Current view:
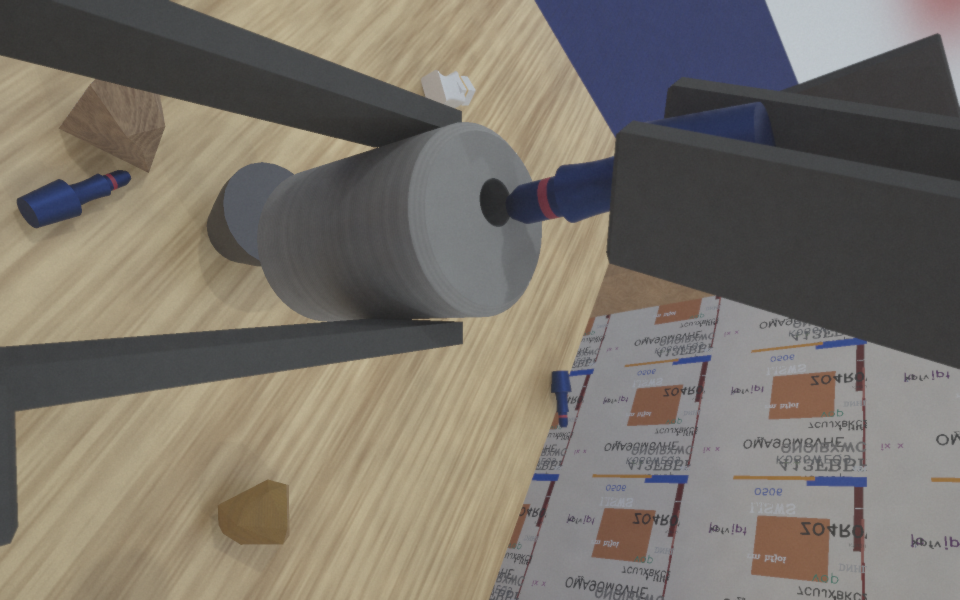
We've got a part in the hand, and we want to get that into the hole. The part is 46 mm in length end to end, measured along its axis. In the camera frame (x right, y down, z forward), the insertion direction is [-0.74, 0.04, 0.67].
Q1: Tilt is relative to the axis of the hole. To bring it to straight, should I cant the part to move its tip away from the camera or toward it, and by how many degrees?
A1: Tip away from the camera, 6°
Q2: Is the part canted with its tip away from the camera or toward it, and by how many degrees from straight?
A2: Tip toward the camera, 6°
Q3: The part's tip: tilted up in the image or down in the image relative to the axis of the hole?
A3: Down
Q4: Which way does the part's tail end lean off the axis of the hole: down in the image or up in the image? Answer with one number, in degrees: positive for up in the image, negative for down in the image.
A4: 3
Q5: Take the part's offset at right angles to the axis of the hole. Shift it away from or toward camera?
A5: Toward
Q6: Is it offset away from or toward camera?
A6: Away
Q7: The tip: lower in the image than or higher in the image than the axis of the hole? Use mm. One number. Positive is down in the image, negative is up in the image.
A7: 1
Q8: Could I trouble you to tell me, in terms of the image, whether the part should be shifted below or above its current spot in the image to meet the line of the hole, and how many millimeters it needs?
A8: Above, 1 mm
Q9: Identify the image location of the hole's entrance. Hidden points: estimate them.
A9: (496, 202)
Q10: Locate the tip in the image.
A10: (512, 207)
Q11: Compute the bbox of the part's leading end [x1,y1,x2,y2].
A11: [505, 194, 519, 219]
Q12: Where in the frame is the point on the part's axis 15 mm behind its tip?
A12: (582, 191)
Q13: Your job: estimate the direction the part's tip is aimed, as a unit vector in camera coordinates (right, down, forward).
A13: [-0.80, 0.11, 0.60]
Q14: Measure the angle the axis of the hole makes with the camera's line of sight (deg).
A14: 50°
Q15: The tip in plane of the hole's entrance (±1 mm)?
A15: Yes
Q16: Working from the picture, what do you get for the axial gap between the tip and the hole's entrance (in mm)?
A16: 0 mm
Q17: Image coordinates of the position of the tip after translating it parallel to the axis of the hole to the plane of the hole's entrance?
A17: (511, 207)
